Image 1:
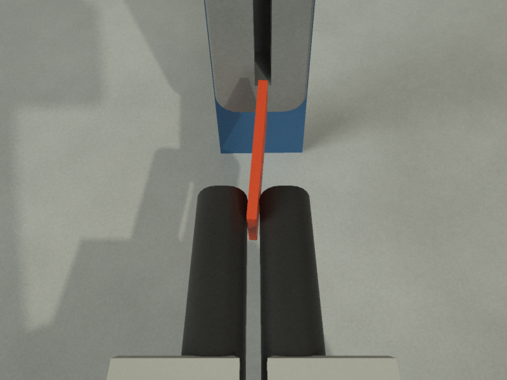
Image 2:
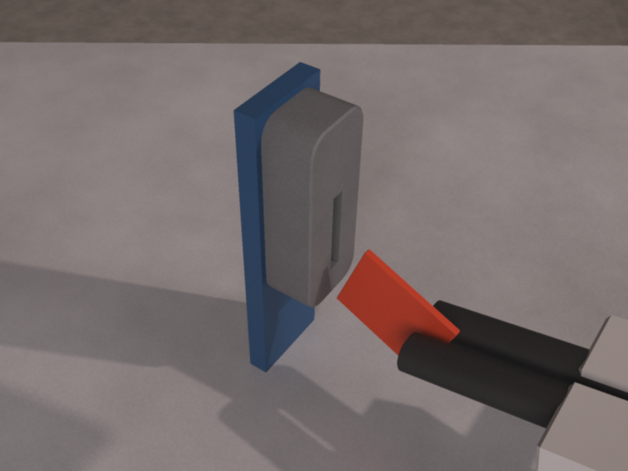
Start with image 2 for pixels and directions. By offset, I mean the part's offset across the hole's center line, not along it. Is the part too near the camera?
No
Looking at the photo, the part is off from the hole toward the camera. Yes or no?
No
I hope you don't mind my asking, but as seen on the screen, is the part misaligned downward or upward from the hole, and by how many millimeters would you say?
Downward, 8.7 mm
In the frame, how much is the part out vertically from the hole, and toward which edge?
8.7 mm, toward the bottom edge
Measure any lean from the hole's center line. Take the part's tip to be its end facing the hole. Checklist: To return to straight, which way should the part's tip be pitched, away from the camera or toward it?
The tip should be pitched 11° away from the camera.
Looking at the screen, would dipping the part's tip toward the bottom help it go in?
Yes
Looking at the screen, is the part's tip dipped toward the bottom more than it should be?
No
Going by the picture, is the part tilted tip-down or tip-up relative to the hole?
tip-up
